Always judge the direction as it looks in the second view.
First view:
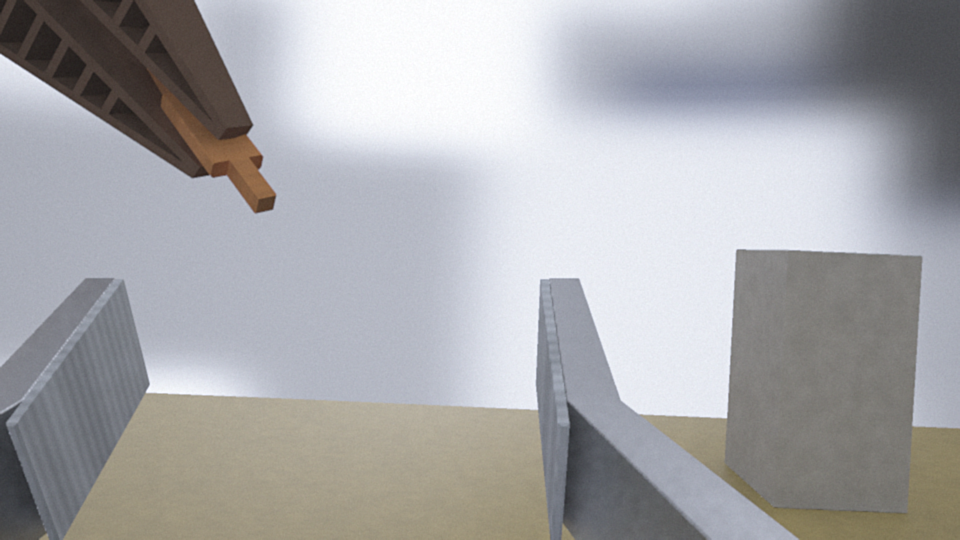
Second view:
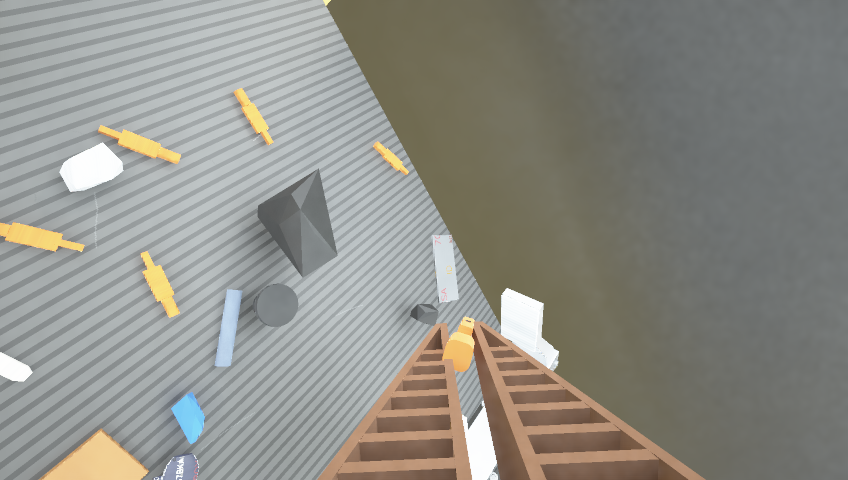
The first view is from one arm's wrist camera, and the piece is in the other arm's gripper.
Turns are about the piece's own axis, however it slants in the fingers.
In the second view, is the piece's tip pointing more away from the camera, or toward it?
away

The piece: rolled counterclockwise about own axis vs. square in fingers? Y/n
no

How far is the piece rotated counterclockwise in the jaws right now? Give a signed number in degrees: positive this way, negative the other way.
-19
